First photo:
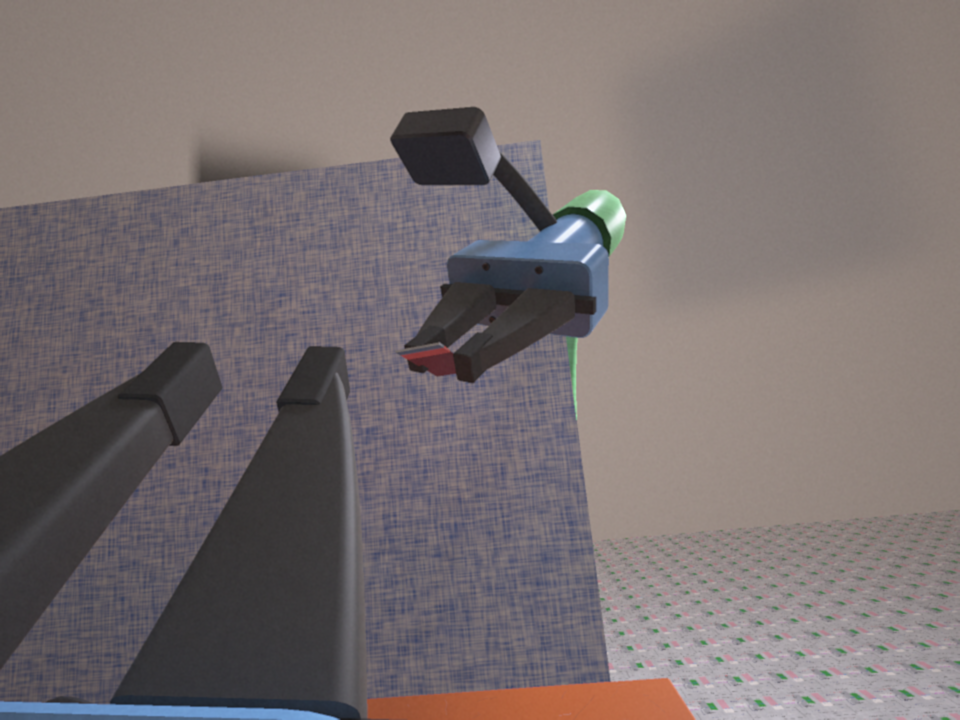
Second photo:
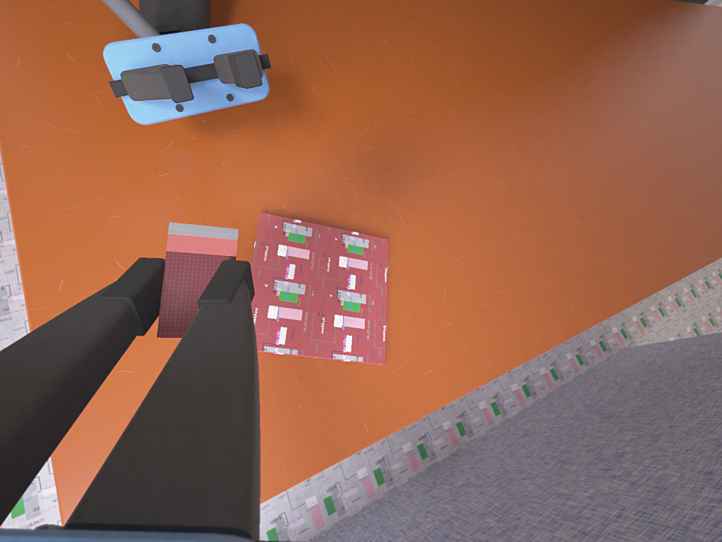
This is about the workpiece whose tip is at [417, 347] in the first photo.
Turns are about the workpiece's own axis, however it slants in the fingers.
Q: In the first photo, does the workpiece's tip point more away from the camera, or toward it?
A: toward
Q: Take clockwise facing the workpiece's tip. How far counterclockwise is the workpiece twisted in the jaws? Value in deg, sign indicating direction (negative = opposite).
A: 18
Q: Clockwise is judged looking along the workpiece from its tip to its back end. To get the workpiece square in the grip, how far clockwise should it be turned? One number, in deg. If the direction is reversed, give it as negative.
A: 18
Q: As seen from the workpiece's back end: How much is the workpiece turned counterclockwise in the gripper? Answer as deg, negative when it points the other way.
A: -18
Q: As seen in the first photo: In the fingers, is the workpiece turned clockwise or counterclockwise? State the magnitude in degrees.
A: 18° counterclockwise
